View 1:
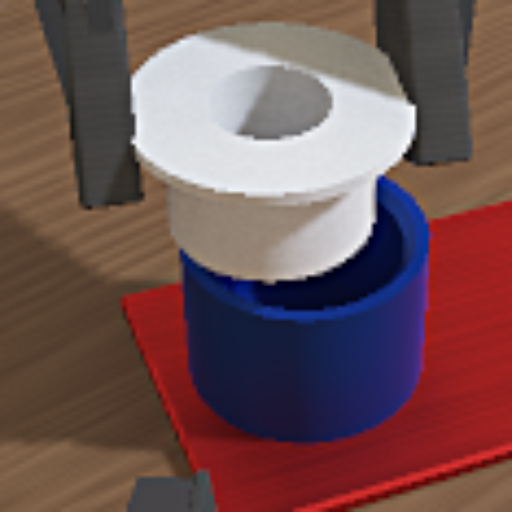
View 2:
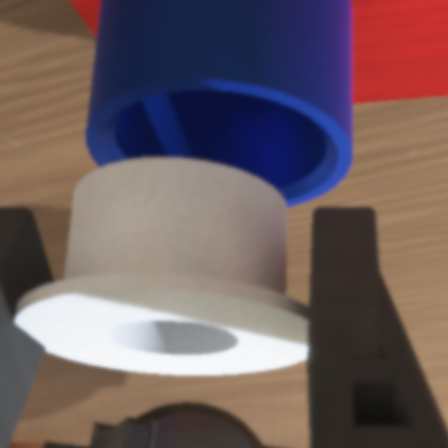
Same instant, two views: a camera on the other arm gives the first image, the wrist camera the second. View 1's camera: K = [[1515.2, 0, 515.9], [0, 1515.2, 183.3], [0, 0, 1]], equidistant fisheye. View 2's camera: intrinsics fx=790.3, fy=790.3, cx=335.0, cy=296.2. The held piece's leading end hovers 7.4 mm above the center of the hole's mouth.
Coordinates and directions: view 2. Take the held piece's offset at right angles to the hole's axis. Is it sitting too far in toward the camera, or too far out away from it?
Too far out away from it

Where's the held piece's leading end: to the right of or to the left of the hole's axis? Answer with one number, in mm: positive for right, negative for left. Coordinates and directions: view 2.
-5

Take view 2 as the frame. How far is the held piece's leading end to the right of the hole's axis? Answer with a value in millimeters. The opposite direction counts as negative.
-5

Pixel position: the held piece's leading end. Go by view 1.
(270, 211)

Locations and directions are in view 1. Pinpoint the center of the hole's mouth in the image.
(304, 234)

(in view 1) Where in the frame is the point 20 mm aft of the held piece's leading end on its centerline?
(269, 101)

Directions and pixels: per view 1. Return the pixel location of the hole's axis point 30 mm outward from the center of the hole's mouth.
(305, 72)

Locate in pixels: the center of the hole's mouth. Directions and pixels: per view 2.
(221, 156)

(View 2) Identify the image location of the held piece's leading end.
(183, 209)

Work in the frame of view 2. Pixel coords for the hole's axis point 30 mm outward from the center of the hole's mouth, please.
(211, 352)

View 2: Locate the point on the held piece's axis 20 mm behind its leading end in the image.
(174, 339)

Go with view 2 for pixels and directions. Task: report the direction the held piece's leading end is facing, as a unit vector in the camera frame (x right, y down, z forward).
[0.00, -0.95, 0.33]

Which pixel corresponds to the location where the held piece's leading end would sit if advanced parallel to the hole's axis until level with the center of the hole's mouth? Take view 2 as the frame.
(186, 164)

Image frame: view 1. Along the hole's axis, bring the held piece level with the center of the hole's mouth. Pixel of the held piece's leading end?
(271, 249)

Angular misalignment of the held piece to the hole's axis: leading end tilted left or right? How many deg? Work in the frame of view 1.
0 deg
